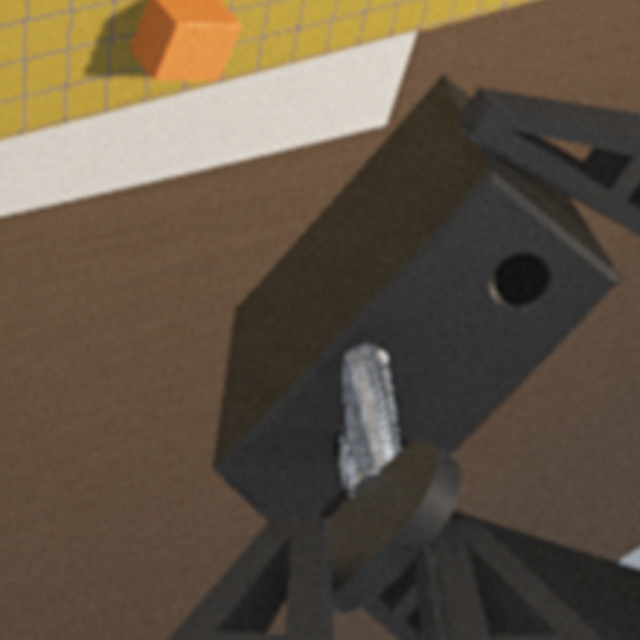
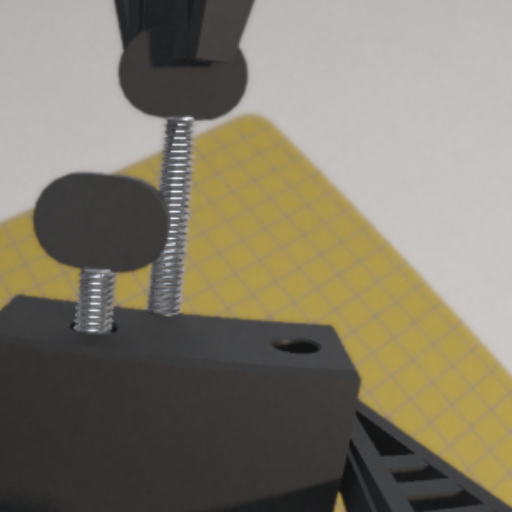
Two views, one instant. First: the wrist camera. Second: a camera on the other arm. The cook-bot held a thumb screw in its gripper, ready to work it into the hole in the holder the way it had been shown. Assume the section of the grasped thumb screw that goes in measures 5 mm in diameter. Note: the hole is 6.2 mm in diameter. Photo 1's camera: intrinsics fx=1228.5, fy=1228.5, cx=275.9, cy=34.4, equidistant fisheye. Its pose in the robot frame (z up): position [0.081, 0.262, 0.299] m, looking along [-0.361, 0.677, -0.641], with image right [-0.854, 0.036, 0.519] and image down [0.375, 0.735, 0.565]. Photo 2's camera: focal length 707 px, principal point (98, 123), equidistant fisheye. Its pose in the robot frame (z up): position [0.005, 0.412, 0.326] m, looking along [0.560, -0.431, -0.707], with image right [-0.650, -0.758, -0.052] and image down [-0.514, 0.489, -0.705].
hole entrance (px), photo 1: (521, 281)
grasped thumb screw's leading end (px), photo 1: (365, 363)
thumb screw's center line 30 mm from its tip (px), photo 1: (379, 511)
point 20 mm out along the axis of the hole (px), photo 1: (555, 360)
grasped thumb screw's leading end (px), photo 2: (162, 311)
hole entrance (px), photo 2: (295, 344)
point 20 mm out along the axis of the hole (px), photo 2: (314, 191)
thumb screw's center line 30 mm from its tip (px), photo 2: (181, 94)
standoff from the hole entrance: 0.8 mm
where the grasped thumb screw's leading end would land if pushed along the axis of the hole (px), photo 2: (162, 317)
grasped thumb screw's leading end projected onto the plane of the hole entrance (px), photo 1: (364, 360)
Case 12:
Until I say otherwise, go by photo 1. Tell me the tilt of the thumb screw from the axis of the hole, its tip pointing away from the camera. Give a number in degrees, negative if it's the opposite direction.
0.0
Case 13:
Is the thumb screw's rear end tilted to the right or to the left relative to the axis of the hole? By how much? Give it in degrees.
0.0°
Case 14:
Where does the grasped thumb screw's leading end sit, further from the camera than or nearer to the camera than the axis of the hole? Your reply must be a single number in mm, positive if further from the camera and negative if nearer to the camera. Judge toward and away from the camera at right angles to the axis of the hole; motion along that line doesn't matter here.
4.5
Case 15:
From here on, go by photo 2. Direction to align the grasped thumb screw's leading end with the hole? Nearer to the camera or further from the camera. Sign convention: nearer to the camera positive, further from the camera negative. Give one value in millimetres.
6.1
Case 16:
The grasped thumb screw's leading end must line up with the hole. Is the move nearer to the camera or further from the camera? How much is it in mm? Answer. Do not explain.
nearer, 6.1 mm
